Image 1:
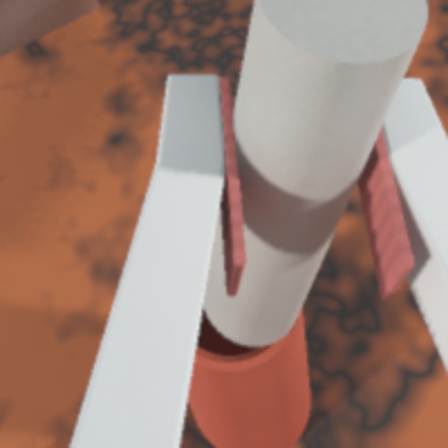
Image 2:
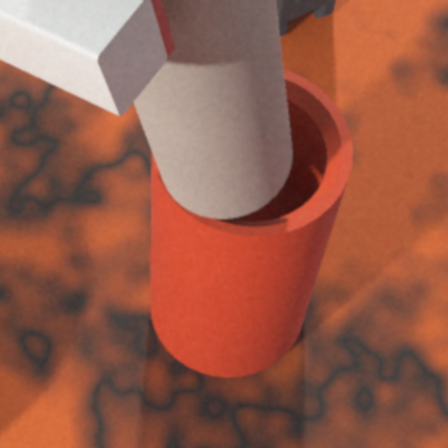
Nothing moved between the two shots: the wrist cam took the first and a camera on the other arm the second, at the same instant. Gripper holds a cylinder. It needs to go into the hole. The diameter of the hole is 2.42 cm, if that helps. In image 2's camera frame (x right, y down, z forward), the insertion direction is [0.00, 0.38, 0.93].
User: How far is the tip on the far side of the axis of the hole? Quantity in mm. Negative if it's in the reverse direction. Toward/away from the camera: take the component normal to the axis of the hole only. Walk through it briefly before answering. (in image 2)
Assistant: Image 2: tip at (225, 156), hole at (252, 147)
Image 1: tip at (249, 294), hole at (226, 293)
Let g be the gap along the axis, d the offset away from image 2's camera, and s the offset to the right in image 2
s ≈ -3.9 mm
In image 2 it looks -2.0 mm out along the axis: 0.54 g + 0.84 d + 0.02 s = -2.0
In image 1 it looks -1.2 mm out along the axis: 0.42 g - 0.33 d + 0.85 s = -1.2
Solving: g = 2.2 mm, d = -3.7 mm
So: -3.7
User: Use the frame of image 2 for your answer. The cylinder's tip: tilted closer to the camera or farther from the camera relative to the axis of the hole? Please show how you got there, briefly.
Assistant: Tip at (225, 156)
30 mm back along its center line: (201, 56)
If it were straight, that would be at (240, 32)
The difference has a component of 25.7 px closer to the camera
At about 6.39 px/mm, that's 25.7 / 6.39 = 4.0 mm
Its top leans asin(4.0 / 30) = 8° that way, so its tip points farther from the camera
So: farther
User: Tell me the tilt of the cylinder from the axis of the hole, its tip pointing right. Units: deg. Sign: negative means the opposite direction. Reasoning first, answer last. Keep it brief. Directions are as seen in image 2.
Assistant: Tip at (225, 156)
30 mm back along its center line: (201, 56)
If it were straight, that would be at (240, 32)
The difference has a component of 35.1 px left
At about 7.74 px/mm, that's 35.1 / 7.74 = 4.5 mm
Its top leans asin(4.5 / 30) = 9° that way, so its tip points right
So: 9
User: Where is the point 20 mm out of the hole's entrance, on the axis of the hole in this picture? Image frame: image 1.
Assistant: (215, 248)
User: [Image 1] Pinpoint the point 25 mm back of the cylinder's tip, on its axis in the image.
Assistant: (265, 243)
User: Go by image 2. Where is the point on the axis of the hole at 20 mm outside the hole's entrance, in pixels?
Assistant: (264, 69)
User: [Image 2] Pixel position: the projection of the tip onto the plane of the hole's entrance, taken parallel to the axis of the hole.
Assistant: (224, 164)
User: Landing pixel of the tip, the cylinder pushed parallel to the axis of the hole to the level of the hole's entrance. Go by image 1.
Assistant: (250, 299)
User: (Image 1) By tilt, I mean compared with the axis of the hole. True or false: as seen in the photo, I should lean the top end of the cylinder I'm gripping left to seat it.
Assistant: True
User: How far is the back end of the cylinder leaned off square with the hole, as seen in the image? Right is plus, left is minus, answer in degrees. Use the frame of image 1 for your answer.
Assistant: 11°
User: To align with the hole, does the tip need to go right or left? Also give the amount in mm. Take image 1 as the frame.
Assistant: 4.9 mm left
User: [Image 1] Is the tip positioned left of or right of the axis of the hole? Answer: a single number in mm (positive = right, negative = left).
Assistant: 4.9
